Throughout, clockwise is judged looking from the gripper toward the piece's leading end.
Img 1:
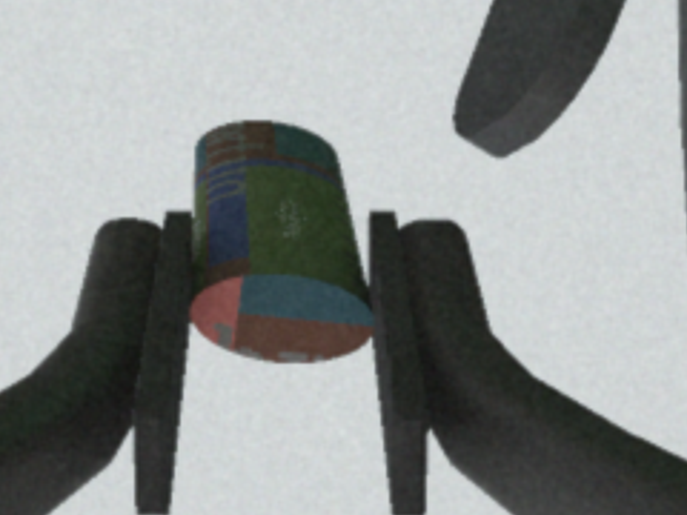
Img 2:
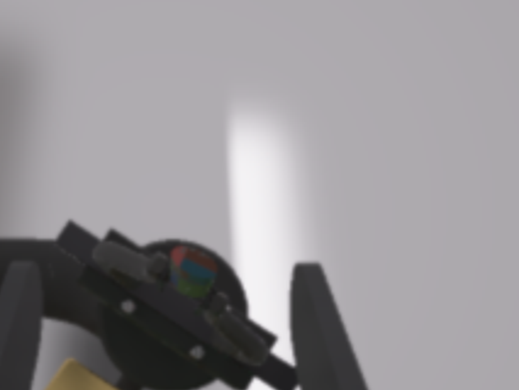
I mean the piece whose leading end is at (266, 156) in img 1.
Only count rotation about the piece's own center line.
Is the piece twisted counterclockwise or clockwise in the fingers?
clockwise
